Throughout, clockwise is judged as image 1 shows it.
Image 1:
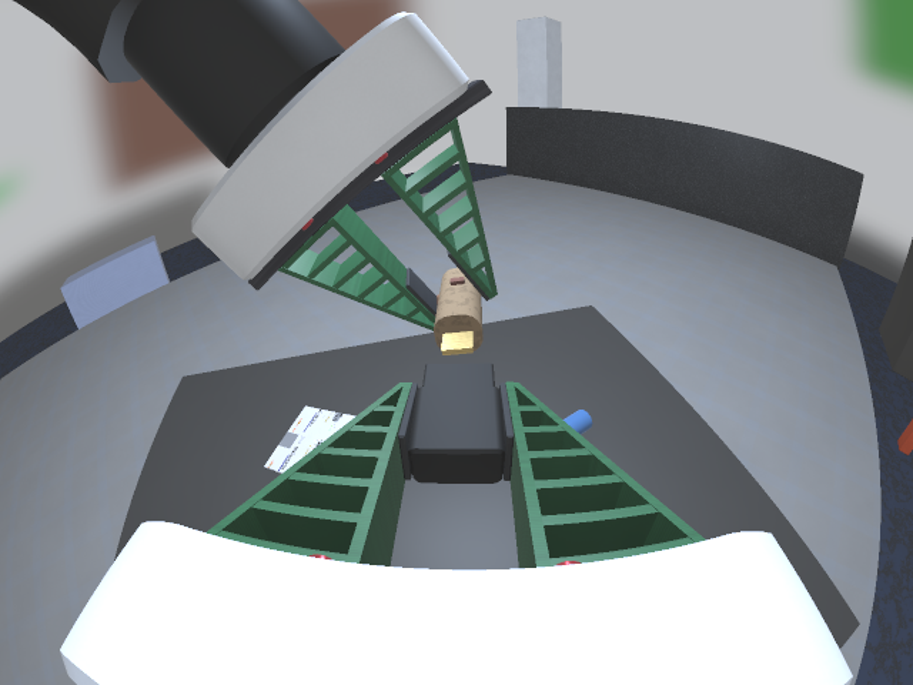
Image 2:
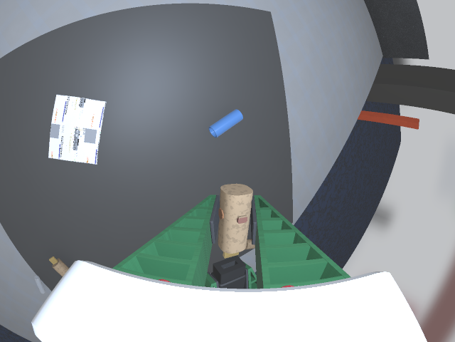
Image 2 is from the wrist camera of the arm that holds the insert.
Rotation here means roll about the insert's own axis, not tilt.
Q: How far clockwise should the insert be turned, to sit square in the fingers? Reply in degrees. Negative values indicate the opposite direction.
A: -29
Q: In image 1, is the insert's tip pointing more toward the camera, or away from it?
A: Toward
